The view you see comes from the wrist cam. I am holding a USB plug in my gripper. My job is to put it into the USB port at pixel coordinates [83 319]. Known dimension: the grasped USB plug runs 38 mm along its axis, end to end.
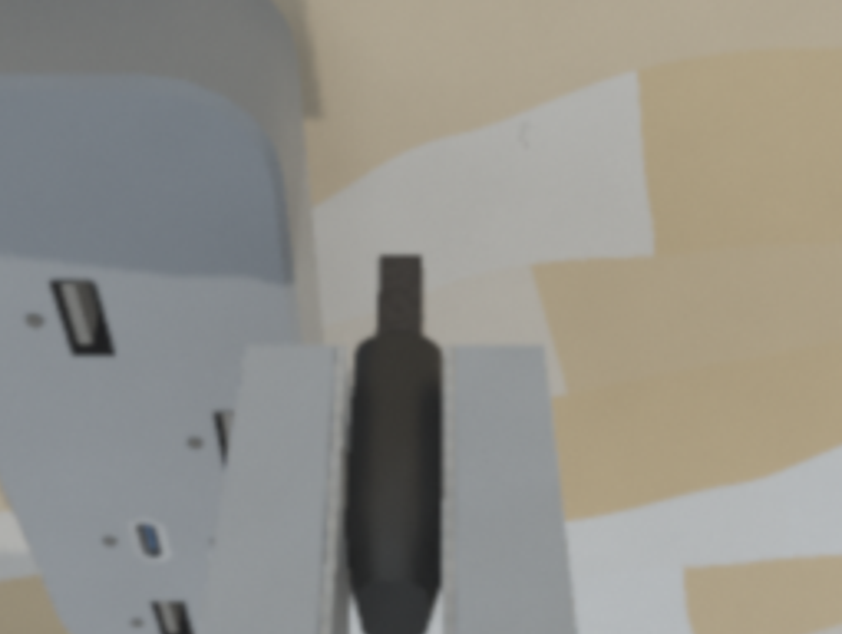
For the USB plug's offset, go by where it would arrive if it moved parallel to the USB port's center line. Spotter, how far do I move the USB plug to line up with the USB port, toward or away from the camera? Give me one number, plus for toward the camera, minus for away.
-16.4 mm
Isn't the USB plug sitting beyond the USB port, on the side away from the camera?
No
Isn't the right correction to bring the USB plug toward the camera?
No
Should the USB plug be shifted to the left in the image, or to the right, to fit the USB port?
It should be shifted to the left.
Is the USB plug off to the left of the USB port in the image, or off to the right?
It's off to the right.
